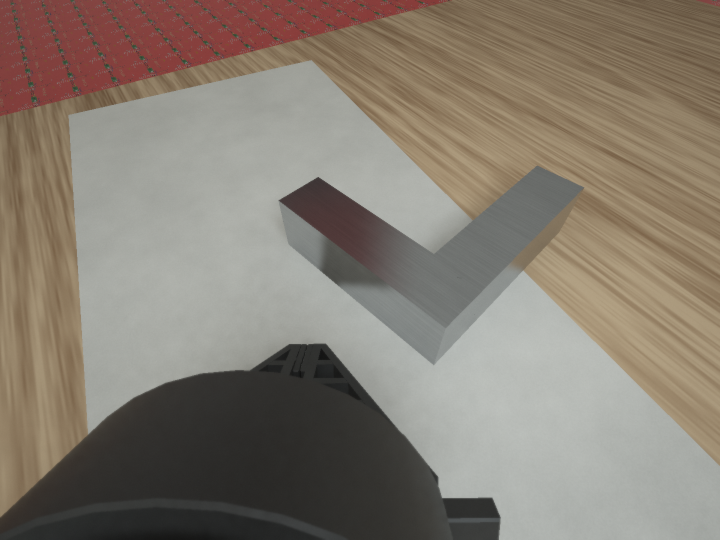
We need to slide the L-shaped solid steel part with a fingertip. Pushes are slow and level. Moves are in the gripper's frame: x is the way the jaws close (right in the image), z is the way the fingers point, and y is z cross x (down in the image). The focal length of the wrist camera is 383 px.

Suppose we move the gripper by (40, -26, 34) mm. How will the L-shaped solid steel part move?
It slides along with almost no turn.
